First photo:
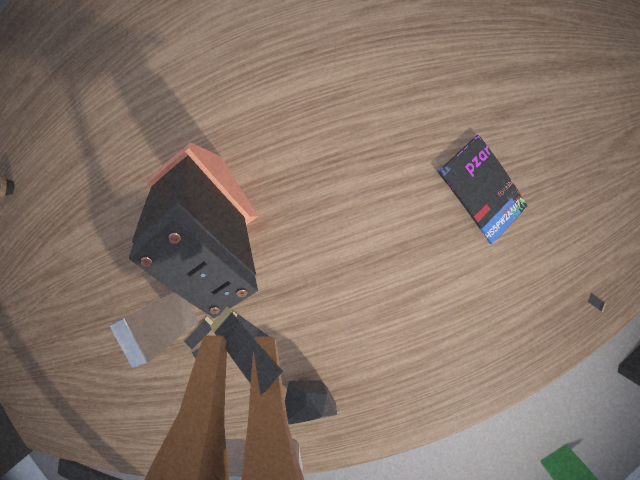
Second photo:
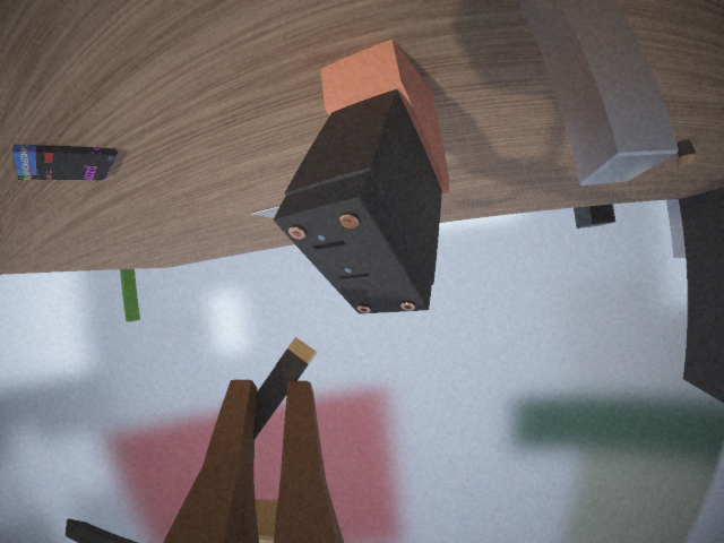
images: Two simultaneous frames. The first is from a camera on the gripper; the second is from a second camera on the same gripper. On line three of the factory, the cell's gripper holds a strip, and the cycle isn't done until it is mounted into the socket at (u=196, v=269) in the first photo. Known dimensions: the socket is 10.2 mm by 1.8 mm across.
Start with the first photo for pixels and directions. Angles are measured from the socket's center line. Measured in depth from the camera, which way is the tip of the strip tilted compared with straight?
Away from the camera

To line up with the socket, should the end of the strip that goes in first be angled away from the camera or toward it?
toward

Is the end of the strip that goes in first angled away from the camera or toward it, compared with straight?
away

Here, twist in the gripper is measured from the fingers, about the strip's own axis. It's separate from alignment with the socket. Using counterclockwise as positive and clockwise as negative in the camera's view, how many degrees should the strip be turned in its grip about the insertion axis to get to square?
-35°

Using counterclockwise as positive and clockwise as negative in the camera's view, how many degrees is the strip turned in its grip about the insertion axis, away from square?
+35°

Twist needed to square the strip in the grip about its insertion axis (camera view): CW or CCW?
CW

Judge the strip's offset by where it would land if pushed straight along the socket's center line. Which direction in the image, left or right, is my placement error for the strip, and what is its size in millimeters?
Right, 8 mm

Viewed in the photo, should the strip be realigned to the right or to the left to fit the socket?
Left

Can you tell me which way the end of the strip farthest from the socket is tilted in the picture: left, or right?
Right
